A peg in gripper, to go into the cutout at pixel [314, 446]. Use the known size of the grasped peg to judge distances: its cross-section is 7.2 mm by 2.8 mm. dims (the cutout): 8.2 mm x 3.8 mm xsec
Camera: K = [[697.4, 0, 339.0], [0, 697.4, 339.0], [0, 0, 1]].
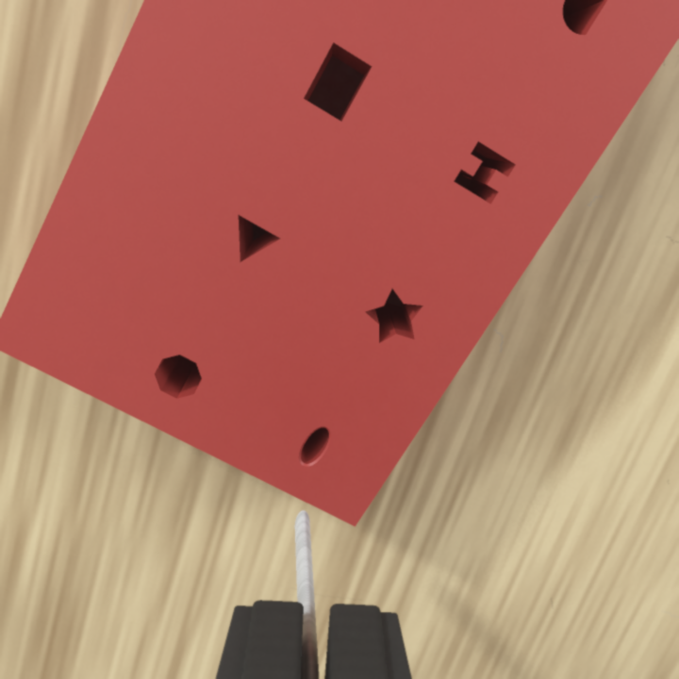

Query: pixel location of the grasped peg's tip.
(302, 525)
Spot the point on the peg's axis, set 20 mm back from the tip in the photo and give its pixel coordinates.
(306, 610)
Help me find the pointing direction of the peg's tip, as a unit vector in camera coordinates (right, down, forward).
[-0.08, -0.47, 0.88]
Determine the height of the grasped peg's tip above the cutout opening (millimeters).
1
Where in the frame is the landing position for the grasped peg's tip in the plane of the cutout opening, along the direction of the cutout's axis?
(302, 522)
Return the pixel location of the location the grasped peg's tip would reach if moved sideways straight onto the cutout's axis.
(314, 448)
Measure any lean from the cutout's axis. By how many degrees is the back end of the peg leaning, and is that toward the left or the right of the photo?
4°, toward the right.
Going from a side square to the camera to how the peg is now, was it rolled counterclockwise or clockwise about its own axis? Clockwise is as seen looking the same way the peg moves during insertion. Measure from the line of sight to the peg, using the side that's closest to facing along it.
clockwise
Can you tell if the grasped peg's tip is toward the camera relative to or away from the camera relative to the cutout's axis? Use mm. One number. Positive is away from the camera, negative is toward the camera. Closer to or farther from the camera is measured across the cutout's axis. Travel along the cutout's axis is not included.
16
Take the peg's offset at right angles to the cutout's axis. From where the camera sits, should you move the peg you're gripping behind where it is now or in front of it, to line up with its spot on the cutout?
In front
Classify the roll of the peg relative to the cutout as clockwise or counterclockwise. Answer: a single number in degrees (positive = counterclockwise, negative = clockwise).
26
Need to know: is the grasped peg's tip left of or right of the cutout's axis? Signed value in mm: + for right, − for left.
-2
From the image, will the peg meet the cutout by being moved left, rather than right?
No
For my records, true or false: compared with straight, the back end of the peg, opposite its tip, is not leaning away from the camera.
False
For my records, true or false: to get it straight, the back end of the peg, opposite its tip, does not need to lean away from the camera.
True
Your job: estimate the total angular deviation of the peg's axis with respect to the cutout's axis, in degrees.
11
